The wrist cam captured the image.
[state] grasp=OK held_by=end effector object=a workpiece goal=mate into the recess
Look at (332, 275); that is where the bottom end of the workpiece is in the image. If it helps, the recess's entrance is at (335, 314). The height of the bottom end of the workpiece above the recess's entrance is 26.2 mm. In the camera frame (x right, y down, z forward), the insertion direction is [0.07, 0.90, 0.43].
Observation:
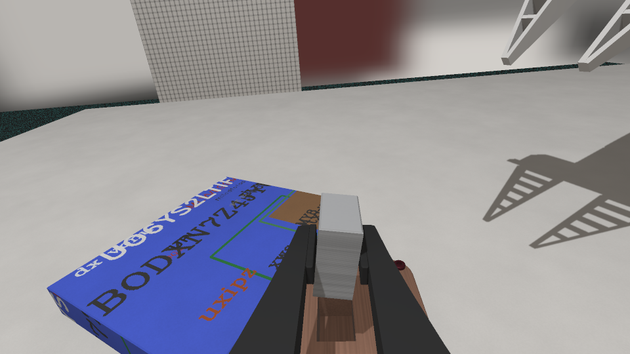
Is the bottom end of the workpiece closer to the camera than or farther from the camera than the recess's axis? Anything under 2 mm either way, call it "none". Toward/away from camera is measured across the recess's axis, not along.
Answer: Closer

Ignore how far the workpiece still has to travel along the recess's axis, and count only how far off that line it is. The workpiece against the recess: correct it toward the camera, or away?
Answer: away

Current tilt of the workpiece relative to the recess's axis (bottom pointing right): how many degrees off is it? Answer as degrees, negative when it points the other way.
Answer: -8.0

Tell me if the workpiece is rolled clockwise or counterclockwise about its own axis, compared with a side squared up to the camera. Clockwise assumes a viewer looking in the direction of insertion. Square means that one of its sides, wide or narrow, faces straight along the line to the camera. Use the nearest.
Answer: Counterclockwise

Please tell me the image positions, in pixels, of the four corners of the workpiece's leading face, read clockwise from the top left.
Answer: (317, 254), (347, 257), (350, 299), (314, 296)

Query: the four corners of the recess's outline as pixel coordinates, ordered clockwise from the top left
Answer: (317, 292), (351, 291), (356, 341), (316, 341)

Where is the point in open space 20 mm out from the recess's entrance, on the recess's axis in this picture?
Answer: (333, 279)

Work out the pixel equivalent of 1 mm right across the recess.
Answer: 2.4

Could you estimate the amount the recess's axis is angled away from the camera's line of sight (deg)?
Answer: 39.2 deg

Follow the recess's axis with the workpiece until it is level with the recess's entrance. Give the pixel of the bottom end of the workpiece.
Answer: (335, 322)

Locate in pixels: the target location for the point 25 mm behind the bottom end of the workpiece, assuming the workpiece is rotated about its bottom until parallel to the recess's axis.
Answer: (329, 219)

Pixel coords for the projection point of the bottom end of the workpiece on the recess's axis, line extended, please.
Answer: (332, 267)
